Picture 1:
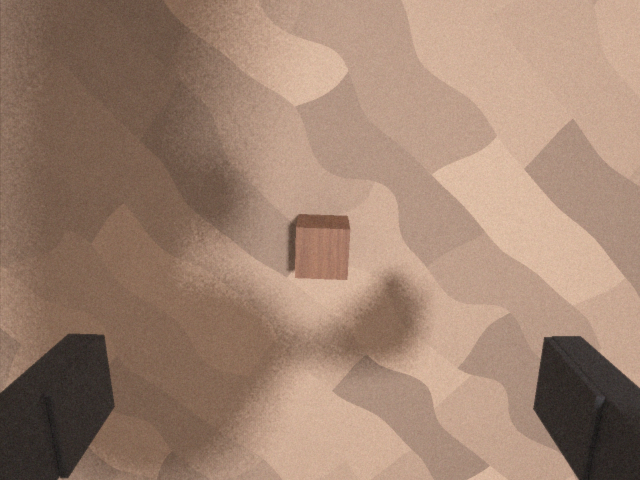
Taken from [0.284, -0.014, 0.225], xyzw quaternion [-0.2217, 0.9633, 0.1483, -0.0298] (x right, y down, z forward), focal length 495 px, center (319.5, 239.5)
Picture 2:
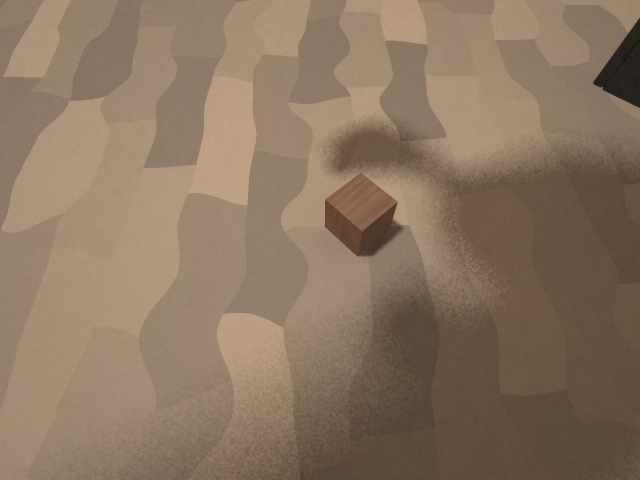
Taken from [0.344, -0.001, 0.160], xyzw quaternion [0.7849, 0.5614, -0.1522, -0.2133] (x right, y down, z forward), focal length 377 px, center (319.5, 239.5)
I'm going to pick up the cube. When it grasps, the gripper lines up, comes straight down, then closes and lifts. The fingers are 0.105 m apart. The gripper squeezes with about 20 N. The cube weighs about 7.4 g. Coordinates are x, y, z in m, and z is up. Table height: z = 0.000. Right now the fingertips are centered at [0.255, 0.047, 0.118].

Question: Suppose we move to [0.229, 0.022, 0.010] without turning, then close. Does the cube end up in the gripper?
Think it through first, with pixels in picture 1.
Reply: Open fingertips: [283, 216] and [518, 217]
Their height above the table: 0.010 m
Way in: clear.
The fingers overlap it by 0.013 m from their tips.
They meet a corner or a slope.
That's too steep for friction to hold.
Answer: No

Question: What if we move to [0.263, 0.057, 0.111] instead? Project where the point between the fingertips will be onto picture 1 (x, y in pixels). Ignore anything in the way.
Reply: [279, 377]

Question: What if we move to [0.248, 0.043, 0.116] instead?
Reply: [355, 367]

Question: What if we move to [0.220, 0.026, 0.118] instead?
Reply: [489, 360]

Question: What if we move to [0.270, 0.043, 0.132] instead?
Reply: [267, 368]
